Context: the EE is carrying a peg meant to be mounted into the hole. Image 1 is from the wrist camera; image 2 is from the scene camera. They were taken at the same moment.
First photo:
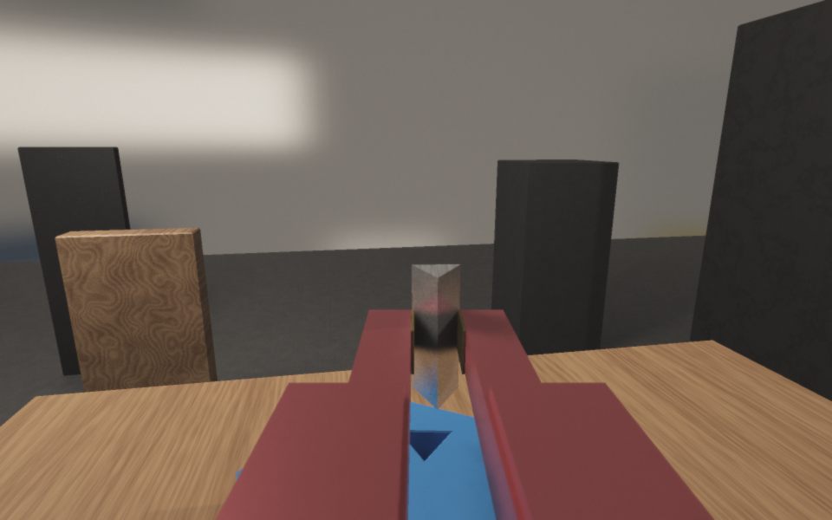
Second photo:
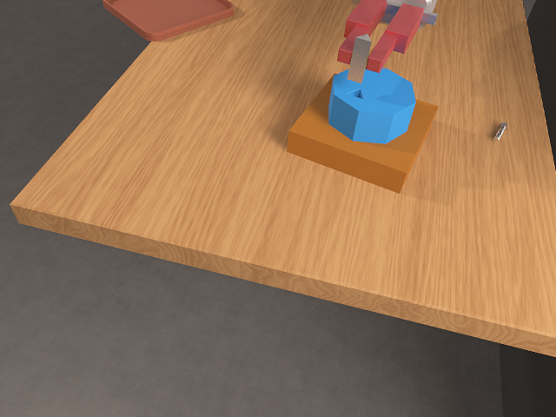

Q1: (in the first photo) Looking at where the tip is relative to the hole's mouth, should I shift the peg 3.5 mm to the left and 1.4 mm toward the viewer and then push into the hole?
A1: Not yet. Tilt the peg's tail end 2 degrees away from the viewer, pivoting on its tip. Roll it 2 degrees clockwise, as seen from its tail end. Then make that move, and guide it straight in.
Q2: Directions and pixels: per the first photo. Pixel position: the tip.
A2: [436, 394]
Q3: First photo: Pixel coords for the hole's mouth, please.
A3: [425, 440]
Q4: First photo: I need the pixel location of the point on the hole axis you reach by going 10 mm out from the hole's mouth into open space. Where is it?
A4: [425, 413]
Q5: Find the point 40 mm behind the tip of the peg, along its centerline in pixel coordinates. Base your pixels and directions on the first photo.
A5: [436, 276]
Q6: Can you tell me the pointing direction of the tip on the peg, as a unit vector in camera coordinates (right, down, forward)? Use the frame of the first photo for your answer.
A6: [0.01, 0.96, 0.28]
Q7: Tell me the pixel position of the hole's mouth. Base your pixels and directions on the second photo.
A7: [356, 93]
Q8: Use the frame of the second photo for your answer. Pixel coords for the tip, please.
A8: [355, 79]
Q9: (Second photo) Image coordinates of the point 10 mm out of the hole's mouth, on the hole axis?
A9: [358, 85]
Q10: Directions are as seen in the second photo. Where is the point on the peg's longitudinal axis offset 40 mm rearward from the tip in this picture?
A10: [364, 40]
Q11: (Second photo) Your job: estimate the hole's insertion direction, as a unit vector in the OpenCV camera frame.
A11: [-0.06, 0.68, 0.73]
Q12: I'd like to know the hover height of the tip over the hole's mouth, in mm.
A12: 15.9 mm
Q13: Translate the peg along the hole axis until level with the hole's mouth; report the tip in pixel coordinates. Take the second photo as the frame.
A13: [352, 93]
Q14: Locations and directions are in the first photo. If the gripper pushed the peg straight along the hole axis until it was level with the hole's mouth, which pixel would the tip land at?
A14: [435, 437]
